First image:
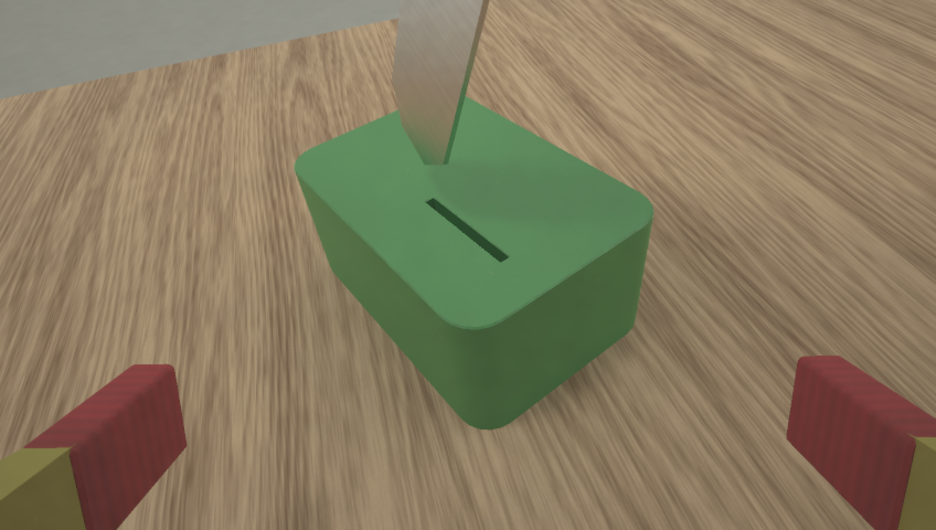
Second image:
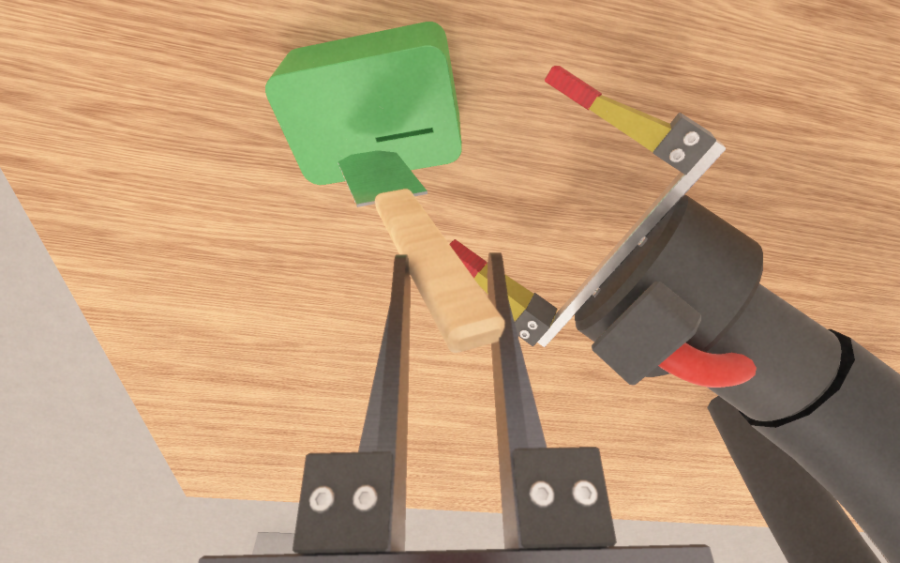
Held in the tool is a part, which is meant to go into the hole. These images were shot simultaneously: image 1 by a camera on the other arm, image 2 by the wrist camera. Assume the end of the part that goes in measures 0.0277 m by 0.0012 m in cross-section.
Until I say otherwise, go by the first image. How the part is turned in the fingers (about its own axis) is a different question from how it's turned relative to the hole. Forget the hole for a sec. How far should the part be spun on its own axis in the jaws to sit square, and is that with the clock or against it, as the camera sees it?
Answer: 2 degrees with the clock

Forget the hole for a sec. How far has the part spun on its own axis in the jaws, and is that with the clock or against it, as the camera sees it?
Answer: 2 degrees against the clock

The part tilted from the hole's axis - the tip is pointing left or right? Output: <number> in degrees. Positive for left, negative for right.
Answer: 15

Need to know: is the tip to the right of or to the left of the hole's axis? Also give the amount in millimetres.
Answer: Left, 9 mm

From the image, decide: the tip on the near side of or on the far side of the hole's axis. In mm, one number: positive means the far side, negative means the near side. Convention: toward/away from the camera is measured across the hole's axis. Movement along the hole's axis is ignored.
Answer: 17

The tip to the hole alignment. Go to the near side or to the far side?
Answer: Near side

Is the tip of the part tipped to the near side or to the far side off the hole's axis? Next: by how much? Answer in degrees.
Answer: Far side, 15°

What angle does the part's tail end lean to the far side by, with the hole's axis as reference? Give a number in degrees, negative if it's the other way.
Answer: -15

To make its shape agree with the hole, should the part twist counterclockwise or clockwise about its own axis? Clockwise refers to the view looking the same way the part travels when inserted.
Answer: Counterclockwise

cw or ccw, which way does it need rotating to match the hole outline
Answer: ccw
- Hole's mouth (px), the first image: (464, 227)
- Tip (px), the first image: (414, 144)
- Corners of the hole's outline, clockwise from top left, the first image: (425, 201), (433, 197), (509, 256), (500, 261)
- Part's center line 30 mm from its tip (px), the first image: (433, 33)
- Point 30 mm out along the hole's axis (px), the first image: (449, 109)
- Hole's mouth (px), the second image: (404, 135)
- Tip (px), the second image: (364, 153)
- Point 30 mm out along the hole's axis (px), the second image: (400, 166)
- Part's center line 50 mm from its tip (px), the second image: (388, 192)
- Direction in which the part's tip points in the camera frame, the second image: [-0.34, -0.53, 0.78]
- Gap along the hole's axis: 13 mm
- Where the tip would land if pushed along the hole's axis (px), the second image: (367, 140)
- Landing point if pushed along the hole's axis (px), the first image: (422, 190)
